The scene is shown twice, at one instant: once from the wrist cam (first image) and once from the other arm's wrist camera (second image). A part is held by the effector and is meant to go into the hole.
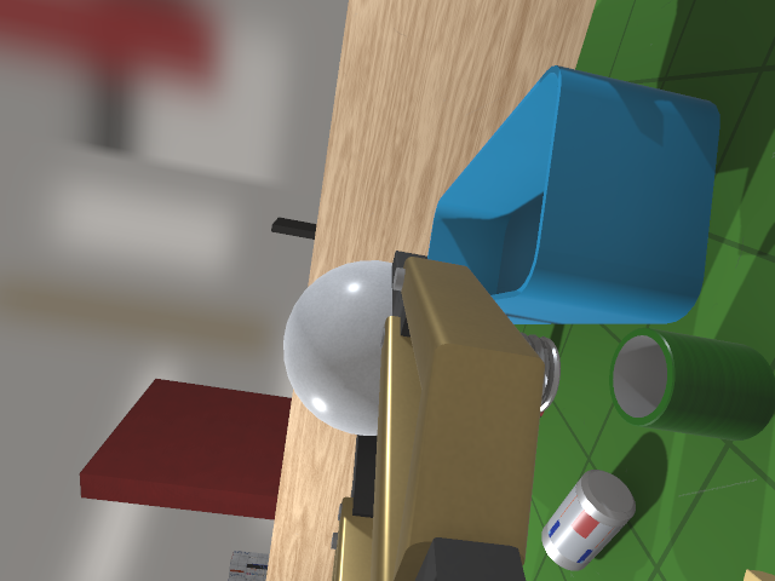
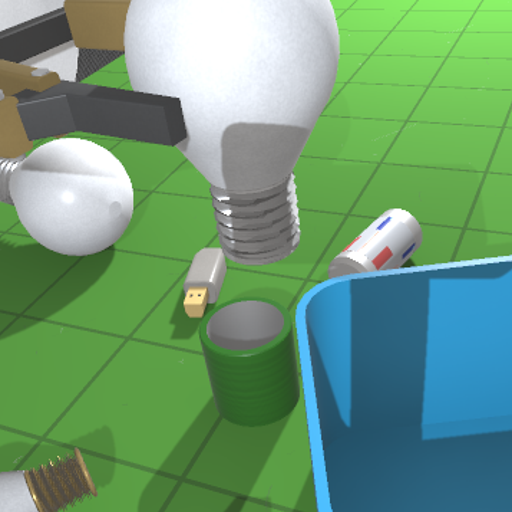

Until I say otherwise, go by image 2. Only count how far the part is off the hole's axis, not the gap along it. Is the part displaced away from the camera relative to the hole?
Yes
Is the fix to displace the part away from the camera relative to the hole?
No
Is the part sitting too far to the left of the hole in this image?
No
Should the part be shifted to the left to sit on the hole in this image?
Yes
